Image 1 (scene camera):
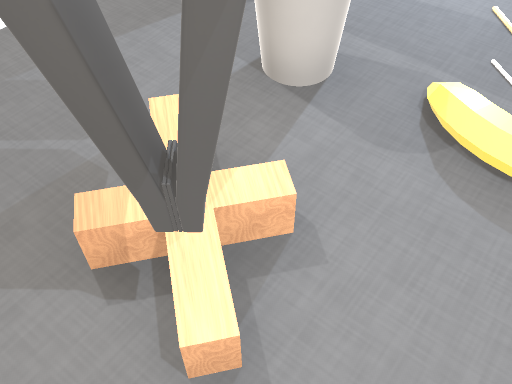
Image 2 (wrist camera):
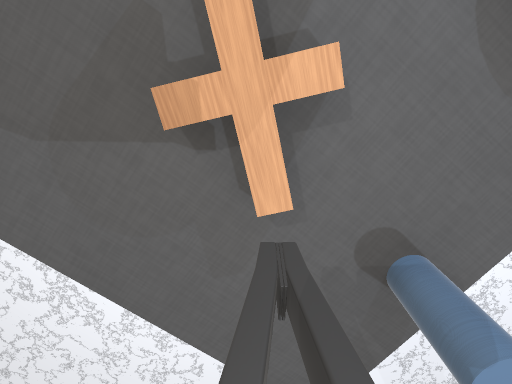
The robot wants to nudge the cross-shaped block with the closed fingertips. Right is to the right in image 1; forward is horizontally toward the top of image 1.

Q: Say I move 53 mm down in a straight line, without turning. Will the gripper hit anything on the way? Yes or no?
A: No
